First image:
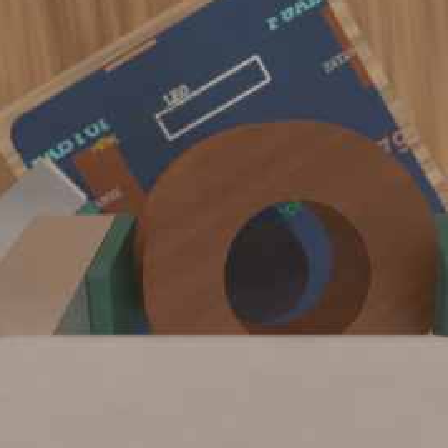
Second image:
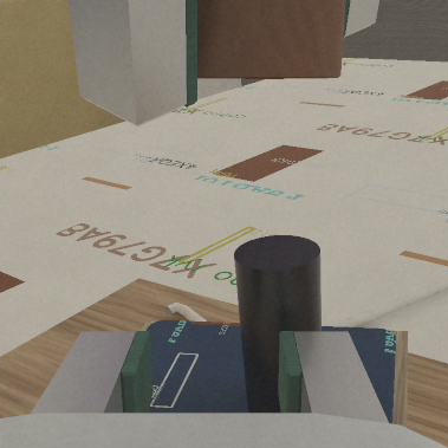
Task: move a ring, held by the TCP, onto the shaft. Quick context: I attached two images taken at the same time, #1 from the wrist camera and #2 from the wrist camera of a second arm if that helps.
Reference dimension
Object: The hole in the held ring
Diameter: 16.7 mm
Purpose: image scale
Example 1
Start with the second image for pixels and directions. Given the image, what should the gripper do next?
Tilt the ring's tail end 5° left and 8° to the near side, pivoting on its leading end. Move the ring 5 mm right and 5 mm to the near side. Then slide it straight on.
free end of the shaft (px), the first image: (257, 272)
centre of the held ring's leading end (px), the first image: (267, 259)
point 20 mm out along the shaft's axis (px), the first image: (263, 295)
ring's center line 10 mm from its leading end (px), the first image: (285, 268)
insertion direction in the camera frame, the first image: [-0.09, -0.14, 0.99]
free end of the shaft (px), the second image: (276, 251)
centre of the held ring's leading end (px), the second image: (239, 76)
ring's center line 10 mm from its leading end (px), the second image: (240, 10)
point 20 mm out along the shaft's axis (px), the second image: (271, 143)
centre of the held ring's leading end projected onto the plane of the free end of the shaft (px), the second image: (252, 244)
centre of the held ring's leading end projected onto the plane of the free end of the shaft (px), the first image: (258, 231)
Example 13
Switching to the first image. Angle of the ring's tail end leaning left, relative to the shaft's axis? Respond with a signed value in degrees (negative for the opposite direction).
-9
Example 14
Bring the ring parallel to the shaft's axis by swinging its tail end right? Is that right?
no
